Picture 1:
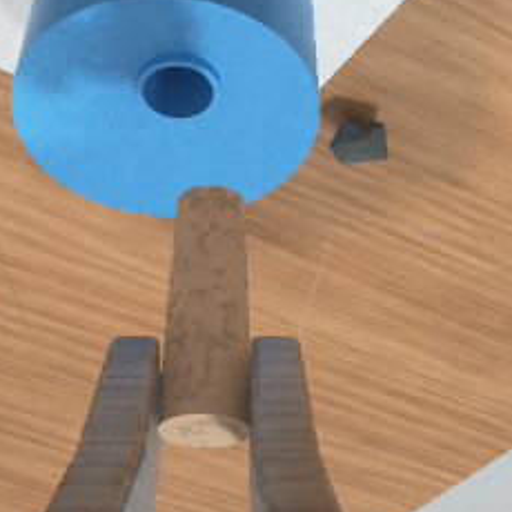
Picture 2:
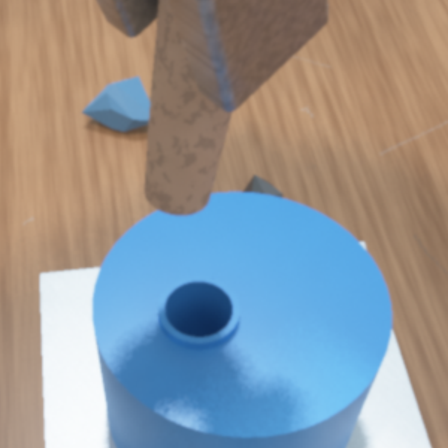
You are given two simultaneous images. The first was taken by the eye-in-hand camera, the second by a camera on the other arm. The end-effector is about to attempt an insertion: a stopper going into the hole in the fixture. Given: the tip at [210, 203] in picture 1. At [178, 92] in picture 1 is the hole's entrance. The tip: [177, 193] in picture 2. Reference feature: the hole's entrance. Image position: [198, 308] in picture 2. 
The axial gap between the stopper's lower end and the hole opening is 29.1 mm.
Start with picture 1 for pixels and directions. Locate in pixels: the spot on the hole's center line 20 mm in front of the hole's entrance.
[172, 165]

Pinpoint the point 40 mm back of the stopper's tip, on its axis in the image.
[204, 420]

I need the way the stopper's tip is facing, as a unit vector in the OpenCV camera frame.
[0.01, -0.77, 0.64]

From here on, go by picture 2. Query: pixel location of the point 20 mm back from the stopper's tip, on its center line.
[192, 100]

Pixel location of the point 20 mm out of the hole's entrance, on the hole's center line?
[201, 248]

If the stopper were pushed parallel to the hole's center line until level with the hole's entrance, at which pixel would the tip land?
[176, 286]

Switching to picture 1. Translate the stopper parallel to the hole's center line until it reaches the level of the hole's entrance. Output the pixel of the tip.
[215, 93]

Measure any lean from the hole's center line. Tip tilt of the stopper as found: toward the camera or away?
As found, the tip is tilted 9° toward the camera.

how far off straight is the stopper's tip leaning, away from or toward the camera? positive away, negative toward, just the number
-9°
